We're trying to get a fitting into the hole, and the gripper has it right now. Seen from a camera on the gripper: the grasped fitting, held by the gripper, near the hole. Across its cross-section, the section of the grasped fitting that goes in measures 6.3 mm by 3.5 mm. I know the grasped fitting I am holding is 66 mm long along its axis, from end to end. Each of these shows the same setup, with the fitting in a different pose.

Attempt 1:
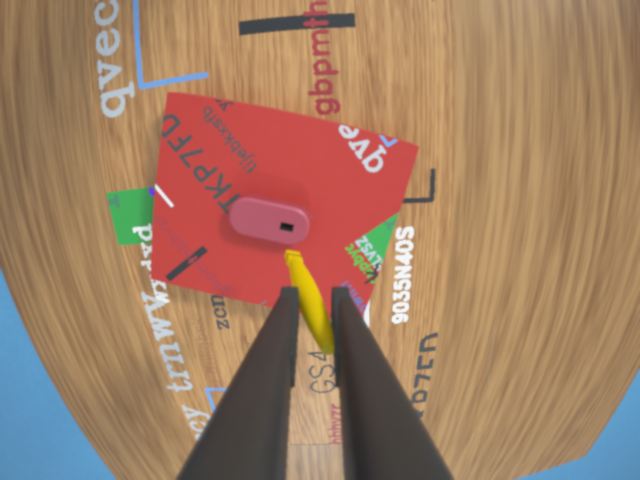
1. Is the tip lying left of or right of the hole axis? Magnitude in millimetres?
4.7 mm right
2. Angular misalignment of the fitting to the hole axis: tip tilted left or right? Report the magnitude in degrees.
13° left
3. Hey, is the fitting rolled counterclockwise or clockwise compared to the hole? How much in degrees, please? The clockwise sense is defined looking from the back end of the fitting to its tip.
3° clockwise
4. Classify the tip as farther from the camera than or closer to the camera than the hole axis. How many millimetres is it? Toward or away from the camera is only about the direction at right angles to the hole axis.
1.7 mm farther
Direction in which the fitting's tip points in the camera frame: [-0.22, -0.42, 0.88]

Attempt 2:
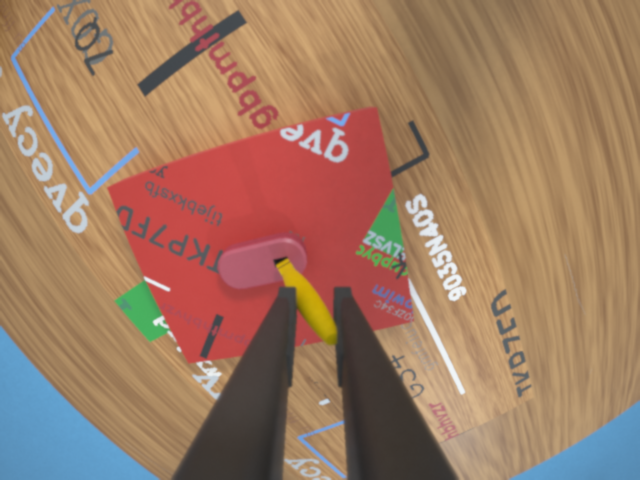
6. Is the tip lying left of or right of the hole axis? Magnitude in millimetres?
1.2 mm right
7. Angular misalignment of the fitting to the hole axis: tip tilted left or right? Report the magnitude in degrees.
16° left
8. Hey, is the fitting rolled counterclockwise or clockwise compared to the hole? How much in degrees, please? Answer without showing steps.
11° counterclockwise
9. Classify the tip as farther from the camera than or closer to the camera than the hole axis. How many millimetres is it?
0.0 mm
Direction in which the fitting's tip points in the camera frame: [-0.30, -0.29, 0.91]

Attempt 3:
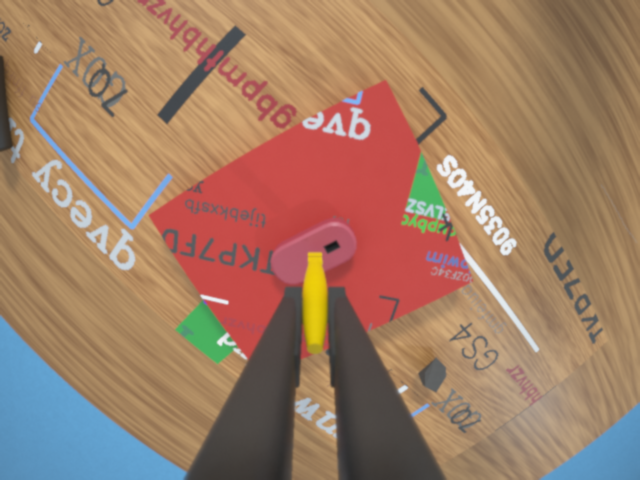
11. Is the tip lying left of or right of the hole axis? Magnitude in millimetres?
7.8 mm left
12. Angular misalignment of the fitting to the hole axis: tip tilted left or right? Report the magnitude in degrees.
2° left
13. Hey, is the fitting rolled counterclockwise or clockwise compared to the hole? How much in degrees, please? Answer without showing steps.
28° clockwise
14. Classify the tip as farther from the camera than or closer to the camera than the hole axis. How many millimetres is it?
2.5 mm farther
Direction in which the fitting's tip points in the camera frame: [0.00, -0.40, 0.92]

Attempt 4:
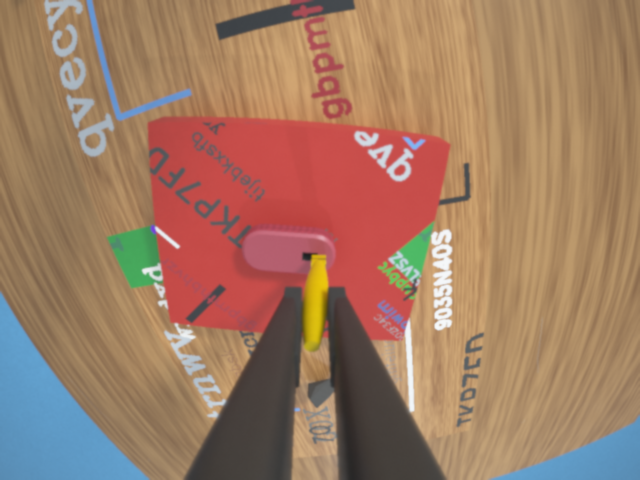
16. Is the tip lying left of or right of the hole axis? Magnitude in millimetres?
4.3 mm right
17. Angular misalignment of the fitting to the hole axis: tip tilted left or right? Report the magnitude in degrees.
2° right
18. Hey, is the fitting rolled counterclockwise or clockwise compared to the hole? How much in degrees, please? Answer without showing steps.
5° counterclockwise
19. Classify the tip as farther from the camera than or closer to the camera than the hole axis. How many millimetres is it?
0.5 mm farther
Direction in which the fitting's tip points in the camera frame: [0.04, -0.37, 0.93]

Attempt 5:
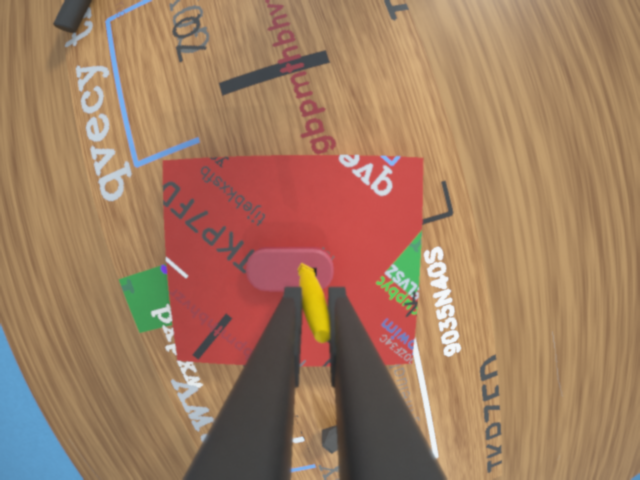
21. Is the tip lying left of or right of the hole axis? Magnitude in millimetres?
1.9 mm left
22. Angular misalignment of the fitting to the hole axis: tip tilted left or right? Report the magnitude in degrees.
6° left
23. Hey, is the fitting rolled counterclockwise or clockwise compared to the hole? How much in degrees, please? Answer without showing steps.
31° clockwise
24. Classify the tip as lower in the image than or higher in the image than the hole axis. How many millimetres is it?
3.5 mm higher
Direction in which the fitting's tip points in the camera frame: [-0.10, -0.24, 0.97]

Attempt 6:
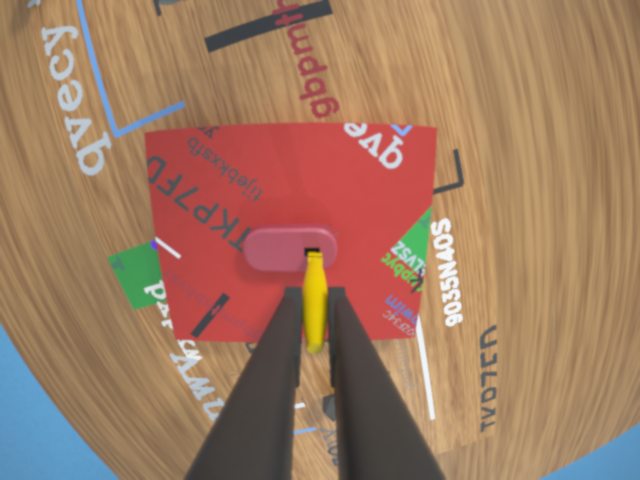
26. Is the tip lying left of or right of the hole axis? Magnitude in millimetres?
1.3 mm right
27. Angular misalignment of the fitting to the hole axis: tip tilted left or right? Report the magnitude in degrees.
2° right
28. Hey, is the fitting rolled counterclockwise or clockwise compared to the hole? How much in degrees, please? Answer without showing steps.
3° clockwise
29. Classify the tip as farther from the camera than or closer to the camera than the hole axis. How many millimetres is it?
1.9 mm farther
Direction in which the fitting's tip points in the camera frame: [0.00, -0.40, 0.92]
